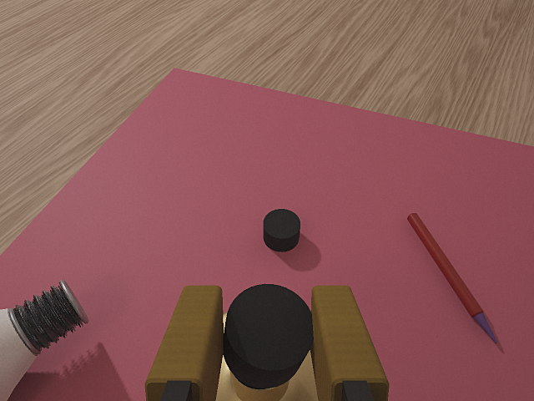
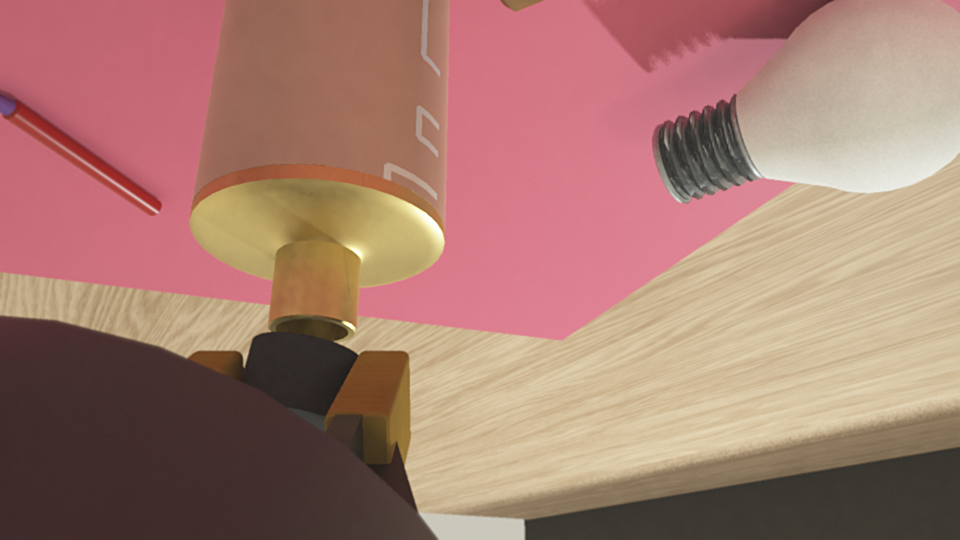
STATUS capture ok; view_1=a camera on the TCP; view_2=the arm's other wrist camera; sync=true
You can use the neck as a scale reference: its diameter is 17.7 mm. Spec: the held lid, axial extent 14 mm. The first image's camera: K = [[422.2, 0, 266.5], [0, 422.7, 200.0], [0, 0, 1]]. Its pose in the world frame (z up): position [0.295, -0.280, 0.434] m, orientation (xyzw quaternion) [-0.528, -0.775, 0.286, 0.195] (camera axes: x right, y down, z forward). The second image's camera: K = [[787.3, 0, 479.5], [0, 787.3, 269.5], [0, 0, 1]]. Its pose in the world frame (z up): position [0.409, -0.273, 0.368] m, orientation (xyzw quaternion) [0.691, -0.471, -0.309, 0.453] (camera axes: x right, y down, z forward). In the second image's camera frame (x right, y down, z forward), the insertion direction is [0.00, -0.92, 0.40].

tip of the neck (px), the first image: (259, 357)
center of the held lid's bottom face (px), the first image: (263, 345)
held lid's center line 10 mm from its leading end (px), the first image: (268, 331)
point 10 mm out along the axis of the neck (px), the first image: (259, 343)
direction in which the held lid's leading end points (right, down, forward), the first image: [-0.14, 0.64, 0.76]
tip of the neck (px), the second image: (312, 331)
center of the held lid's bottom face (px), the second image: (308, 350)
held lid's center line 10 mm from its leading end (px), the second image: (296, 398)
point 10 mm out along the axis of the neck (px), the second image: (307, 379)
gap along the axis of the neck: 3.6 mm
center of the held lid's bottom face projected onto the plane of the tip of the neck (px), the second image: (309, 334)
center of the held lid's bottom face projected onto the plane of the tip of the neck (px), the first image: (263, 350)
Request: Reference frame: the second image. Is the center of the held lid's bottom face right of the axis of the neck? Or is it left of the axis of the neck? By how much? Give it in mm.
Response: 0.5 mm left
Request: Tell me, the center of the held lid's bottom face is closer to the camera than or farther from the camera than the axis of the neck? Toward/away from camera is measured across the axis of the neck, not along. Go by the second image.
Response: farther
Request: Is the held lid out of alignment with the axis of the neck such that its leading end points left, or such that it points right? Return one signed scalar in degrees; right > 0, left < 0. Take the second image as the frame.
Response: 8
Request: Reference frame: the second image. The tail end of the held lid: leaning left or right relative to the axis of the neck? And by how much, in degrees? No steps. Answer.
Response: 8° left
